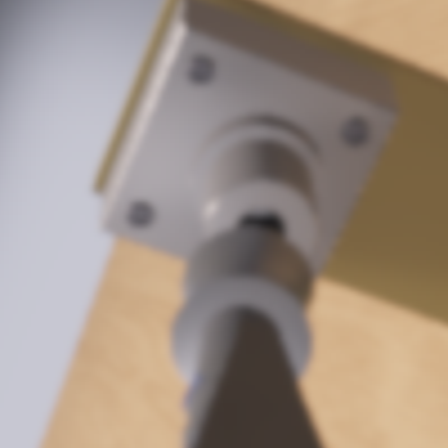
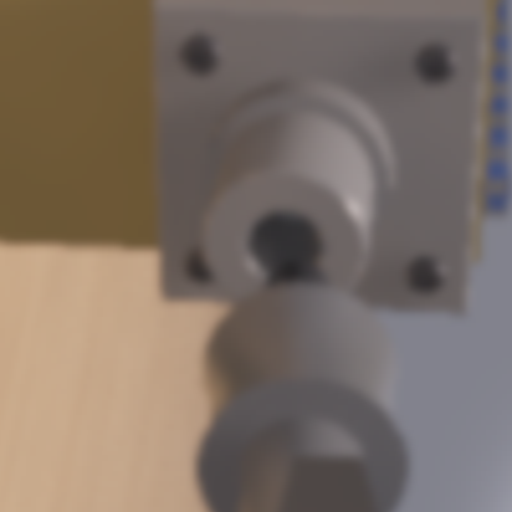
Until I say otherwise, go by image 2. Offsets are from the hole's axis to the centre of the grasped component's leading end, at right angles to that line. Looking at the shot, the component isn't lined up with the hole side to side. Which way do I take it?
Left

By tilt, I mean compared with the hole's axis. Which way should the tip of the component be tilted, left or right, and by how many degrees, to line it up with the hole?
Right, 5 degrees

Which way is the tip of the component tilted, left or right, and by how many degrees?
Left, 5 degrees

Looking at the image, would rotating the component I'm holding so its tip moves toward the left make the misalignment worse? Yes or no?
Yes
